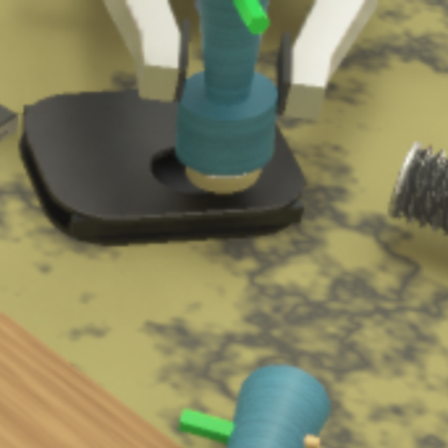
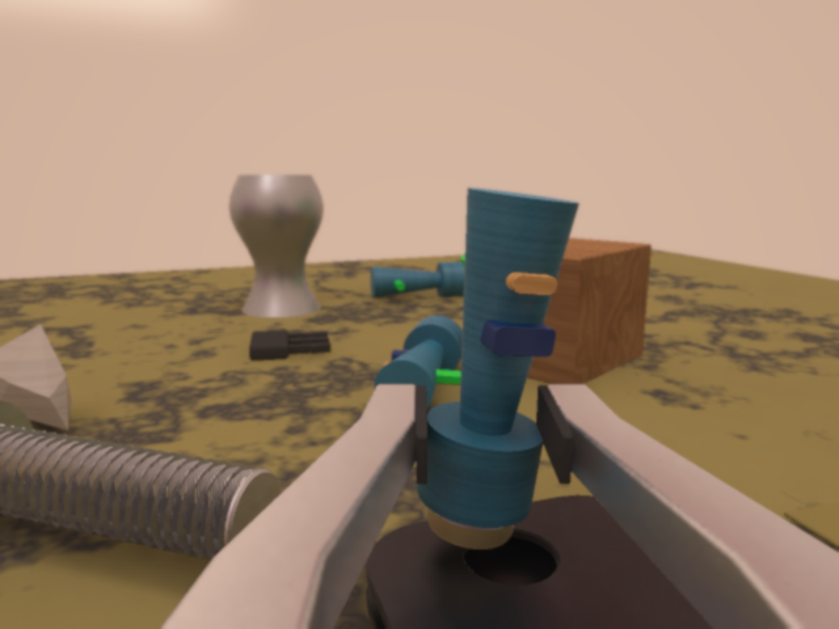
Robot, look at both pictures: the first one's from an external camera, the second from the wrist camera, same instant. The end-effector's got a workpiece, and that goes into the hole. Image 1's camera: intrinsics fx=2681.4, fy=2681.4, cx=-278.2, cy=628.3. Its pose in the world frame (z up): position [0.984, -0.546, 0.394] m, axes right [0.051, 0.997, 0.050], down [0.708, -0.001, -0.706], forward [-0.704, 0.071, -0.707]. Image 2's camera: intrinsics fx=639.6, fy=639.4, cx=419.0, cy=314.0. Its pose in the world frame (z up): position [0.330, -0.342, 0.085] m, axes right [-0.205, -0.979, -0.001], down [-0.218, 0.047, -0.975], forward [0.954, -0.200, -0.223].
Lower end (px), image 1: [222, 172]
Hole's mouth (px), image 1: [188, 169]
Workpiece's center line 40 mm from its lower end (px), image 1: [231, 29]
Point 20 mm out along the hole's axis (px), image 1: [202, 101]
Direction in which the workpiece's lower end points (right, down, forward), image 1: [0.08, 0.73, 0.68]
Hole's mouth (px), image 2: [510, 554]
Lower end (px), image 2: [469, 524]
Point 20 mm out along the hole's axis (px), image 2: [513, 463]
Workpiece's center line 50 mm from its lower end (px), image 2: [507, 291]
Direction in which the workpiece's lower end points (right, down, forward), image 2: [-0.13, 0.96, 0.23]
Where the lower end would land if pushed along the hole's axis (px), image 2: [468, 540]
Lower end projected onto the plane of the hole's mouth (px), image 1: [220, 185]
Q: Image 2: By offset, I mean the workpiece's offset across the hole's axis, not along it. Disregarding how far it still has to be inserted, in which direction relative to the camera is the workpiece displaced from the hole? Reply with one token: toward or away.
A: away
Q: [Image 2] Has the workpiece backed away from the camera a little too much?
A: Yes
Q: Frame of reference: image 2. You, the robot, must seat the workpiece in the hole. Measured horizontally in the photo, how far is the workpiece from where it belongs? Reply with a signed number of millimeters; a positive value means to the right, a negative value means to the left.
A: -8.6 mm
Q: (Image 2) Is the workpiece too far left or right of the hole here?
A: left
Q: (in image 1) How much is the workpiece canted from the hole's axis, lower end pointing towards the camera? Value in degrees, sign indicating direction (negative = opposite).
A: 0
